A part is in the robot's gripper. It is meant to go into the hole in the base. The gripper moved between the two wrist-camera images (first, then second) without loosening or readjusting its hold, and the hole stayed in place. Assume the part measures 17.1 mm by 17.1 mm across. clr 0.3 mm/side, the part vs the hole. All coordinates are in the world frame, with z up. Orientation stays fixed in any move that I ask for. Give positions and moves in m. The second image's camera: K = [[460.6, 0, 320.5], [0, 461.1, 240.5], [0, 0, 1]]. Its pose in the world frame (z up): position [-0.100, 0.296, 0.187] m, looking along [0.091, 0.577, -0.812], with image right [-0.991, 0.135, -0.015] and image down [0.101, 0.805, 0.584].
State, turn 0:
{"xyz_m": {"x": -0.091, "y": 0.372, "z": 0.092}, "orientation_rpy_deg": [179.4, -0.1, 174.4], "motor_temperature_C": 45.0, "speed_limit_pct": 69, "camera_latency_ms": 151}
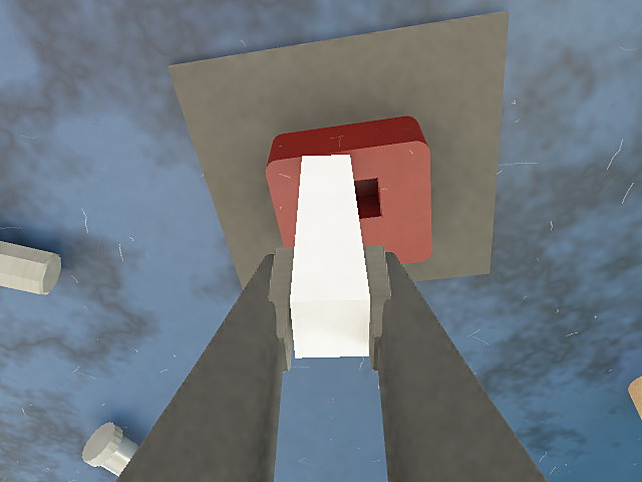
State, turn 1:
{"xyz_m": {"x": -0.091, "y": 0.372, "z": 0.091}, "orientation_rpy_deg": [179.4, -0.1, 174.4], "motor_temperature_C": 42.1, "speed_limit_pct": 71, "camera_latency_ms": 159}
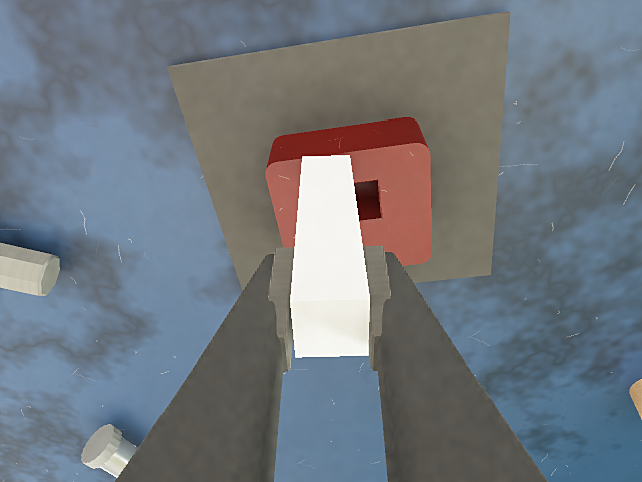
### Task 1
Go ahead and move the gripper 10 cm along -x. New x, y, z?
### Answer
{"x": -0.191, "y": 0.372, "z": 0.091}
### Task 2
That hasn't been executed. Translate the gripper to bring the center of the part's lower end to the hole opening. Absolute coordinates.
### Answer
{"x": -0.101, "y": 0.389, "z": 0.083}
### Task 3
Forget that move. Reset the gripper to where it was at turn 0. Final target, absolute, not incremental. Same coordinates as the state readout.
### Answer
{"x": -0.091, "y": 0.372, "z": 0.092}
